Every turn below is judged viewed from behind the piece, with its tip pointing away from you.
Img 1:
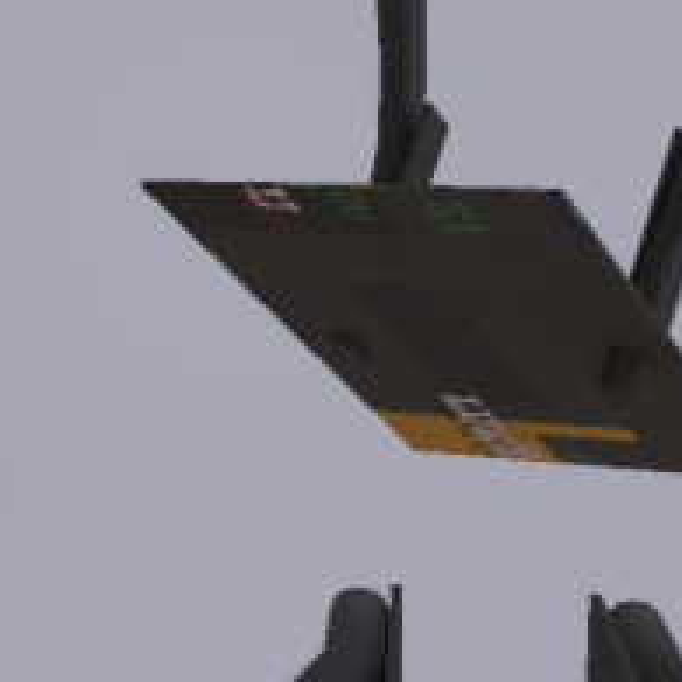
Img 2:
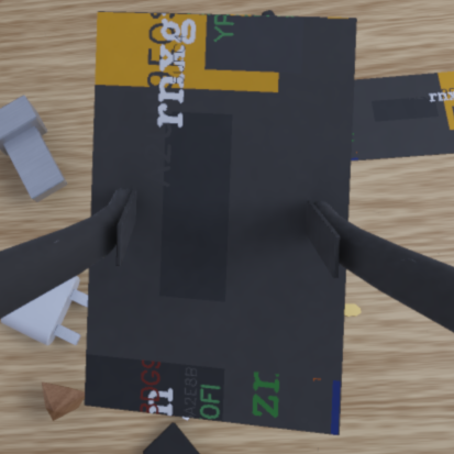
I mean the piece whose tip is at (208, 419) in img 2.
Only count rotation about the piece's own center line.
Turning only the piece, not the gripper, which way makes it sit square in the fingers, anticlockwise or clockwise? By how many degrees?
anticlockwise, 6°
